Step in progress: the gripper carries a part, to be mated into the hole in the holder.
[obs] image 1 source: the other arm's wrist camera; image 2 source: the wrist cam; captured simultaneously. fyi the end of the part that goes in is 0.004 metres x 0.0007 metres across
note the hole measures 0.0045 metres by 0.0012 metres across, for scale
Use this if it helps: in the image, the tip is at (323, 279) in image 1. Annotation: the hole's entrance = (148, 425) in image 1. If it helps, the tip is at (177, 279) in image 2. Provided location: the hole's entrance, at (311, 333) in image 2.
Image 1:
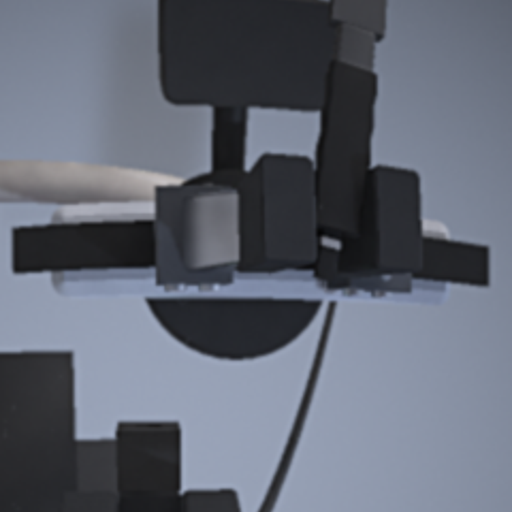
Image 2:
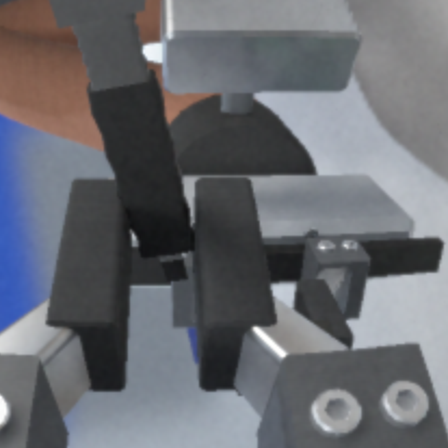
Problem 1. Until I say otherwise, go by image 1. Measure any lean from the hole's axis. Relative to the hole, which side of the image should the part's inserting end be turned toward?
Right
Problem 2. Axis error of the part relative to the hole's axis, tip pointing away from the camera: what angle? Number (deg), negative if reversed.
-3
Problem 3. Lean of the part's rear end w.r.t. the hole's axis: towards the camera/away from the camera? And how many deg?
away, 3°
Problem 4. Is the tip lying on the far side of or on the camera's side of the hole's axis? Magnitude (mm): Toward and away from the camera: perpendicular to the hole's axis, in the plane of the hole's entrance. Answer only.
far side, 8 mm
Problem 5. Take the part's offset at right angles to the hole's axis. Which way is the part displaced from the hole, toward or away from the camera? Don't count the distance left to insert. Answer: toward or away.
away
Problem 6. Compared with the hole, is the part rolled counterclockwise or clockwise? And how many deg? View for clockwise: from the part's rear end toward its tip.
Can't tell exactly from this view: somewhere between 11° clockwise and 24° counterclockwise. I'd look again from closer, or from another side.
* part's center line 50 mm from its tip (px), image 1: (355, 34)
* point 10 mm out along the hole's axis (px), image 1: (147, 365)
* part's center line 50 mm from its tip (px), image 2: (104, 21)
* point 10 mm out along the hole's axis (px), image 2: (320, 307)
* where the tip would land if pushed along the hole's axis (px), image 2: (176, 350)
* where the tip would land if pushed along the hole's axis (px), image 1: (319, 420)
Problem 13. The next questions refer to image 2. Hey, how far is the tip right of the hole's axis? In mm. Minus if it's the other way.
-28
